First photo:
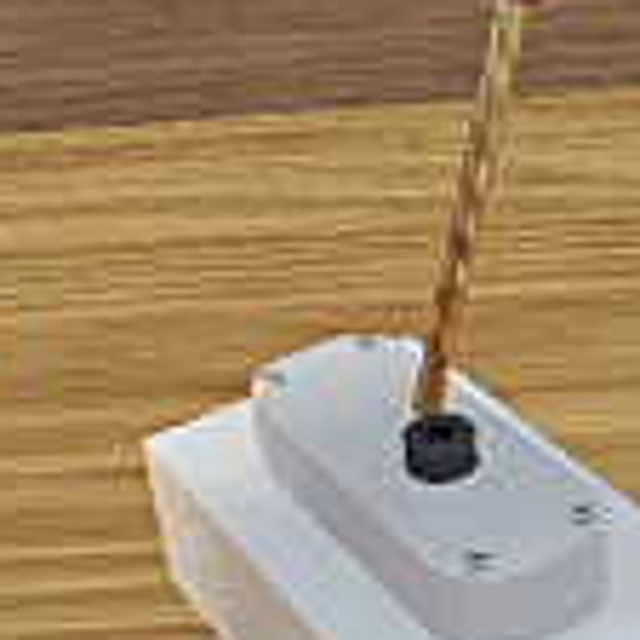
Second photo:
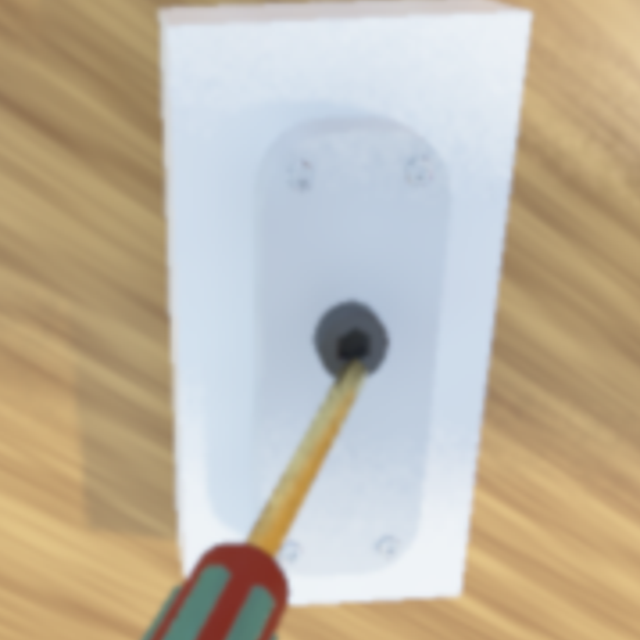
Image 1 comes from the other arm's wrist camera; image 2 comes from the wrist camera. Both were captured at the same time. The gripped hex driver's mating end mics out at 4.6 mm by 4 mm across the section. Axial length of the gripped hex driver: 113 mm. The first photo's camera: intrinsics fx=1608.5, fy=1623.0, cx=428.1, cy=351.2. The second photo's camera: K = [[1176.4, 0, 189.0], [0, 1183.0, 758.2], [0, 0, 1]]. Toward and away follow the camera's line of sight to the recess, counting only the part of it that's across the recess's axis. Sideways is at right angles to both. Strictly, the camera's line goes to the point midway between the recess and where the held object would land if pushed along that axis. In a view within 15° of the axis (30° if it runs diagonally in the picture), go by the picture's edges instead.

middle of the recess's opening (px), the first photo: (438, 431)
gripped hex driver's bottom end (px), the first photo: (425, 412)
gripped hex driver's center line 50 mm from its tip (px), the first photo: (496, 80)
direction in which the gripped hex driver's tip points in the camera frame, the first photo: [-0.20, 0.94, 0.26]
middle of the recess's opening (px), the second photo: (354, 348)
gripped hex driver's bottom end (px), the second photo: (354, 372)
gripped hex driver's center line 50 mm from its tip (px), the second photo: (272, 527)
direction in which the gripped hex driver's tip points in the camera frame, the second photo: [0.31, -0.63, 0.71]
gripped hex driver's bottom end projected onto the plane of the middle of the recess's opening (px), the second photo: (353, 369)
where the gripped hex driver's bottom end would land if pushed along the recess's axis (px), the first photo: (426, 421)

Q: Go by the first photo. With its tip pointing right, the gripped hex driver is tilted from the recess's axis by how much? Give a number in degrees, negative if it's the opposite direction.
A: -17

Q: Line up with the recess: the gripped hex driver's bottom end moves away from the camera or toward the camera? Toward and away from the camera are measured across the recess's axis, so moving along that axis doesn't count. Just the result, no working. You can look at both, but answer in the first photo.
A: toward

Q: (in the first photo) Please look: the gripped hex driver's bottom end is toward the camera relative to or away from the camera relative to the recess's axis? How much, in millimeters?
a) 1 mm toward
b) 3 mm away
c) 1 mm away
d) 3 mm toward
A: b

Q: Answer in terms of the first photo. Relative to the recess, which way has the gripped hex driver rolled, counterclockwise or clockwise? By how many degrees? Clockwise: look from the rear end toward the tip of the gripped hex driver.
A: Hard to tell from this view: probably between 15 degrees clockwise and 15 degrees counterclockwise. I'd look again from closer, or from another side.

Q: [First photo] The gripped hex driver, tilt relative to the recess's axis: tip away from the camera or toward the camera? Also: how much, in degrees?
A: toward, 15 degrees

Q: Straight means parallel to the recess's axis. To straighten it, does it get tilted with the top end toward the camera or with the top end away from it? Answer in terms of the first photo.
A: Top toward
